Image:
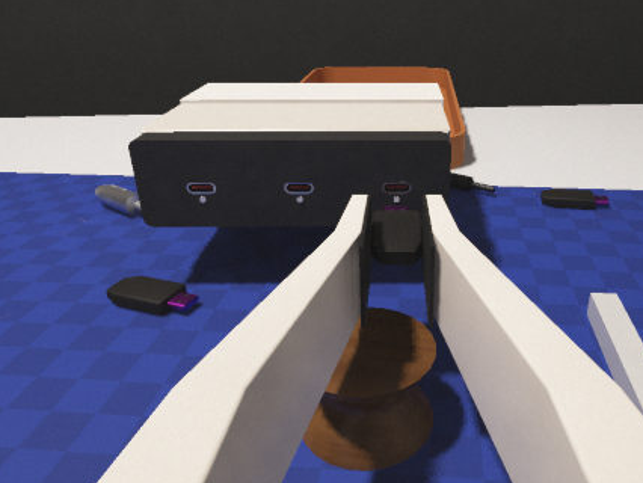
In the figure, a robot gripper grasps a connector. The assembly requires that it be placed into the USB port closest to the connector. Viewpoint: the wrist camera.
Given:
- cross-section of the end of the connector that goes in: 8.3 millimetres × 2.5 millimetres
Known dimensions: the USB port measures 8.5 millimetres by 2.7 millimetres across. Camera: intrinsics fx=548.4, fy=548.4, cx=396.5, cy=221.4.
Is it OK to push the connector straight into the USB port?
Yes. It's lined up and straight, so guide it straight in.

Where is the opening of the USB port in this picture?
(396, 187)

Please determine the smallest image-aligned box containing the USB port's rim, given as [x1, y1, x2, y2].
[384, 184, 409, 191]

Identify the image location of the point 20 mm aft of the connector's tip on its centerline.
(396, 238)

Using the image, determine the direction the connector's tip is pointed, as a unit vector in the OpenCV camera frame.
[-0.01, -0.41, 0.91]

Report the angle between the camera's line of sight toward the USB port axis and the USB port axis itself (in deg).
21 degrees

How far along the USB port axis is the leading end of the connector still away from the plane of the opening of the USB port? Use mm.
18.5 mm

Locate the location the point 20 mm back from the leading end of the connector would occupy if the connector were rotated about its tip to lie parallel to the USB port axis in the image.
(396, 238)

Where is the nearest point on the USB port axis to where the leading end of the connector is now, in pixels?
(396, 209)

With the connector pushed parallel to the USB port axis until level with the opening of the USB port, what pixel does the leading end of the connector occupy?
(396, 187)
